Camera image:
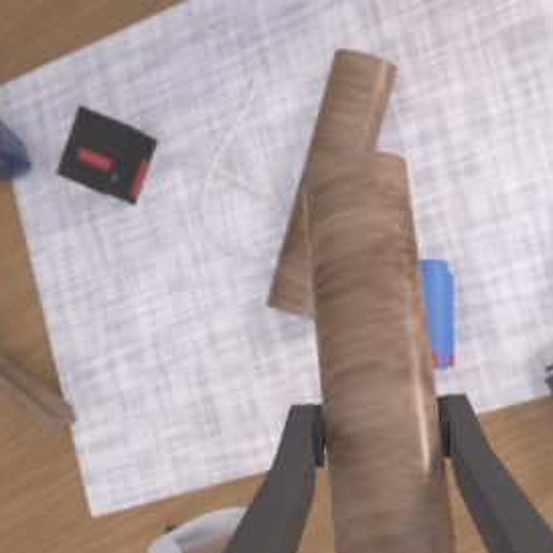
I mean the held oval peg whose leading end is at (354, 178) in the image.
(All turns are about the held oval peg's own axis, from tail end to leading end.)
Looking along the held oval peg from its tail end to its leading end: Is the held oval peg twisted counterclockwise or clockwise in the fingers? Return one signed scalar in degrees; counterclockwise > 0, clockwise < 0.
29.7
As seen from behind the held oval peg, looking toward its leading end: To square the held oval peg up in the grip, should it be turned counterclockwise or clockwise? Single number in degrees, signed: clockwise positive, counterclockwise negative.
29.7
